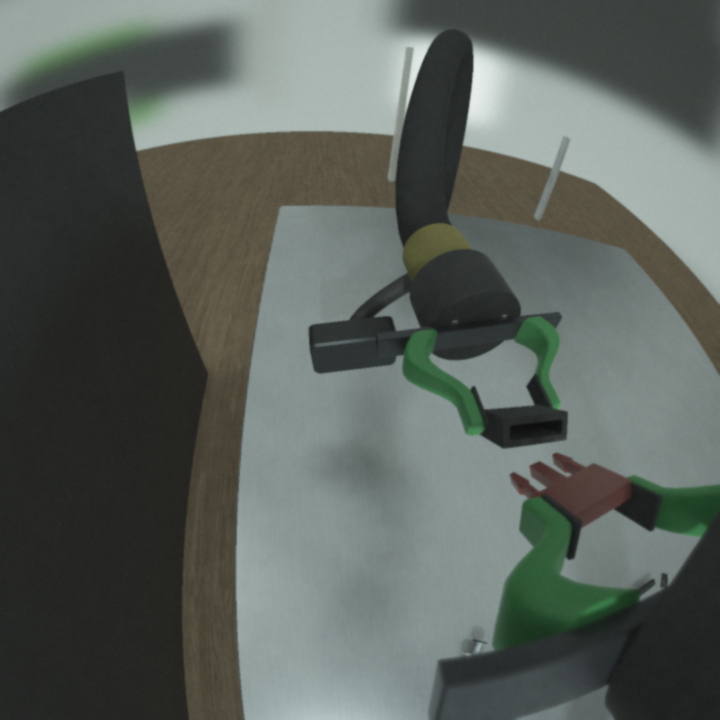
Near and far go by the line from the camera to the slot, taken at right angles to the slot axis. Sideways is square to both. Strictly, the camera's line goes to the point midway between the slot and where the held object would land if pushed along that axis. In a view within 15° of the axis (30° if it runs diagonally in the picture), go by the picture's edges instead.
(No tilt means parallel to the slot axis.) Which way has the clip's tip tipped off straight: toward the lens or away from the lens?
Away from the lens, by 2°.
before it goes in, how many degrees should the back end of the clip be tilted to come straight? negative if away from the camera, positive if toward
-2°
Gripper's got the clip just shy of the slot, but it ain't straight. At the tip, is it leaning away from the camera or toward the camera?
Away
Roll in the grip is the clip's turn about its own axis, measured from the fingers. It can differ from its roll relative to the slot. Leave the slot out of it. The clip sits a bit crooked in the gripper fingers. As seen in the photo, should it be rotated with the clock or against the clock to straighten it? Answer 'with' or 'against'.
with
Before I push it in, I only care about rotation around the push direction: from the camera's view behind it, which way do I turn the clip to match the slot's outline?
Clockwise
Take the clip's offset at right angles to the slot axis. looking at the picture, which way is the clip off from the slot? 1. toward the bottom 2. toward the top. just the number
1
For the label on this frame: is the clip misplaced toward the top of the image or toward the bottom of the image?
Bottom
